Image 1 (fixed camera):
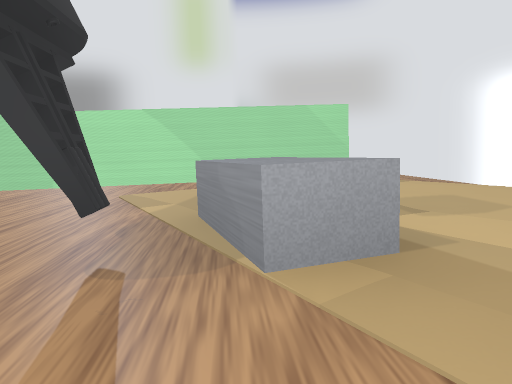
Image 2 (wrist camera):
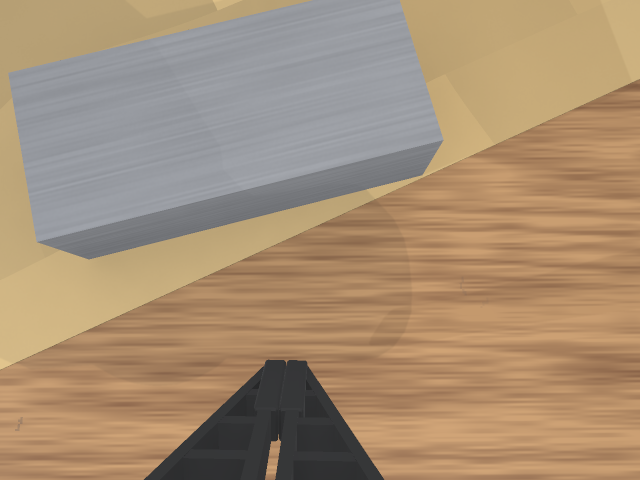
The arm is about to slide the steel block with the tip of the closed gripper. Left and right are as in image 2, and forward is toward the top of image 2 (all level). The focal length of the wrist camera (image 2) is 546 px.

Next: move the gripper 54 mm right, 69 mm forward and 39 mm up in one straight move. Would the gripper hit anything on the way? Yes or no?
No

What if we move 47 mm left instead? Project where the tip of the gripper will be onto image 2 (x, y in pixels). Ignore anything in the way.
(113, 373)

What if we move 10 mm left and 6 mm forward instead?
(250, 352)
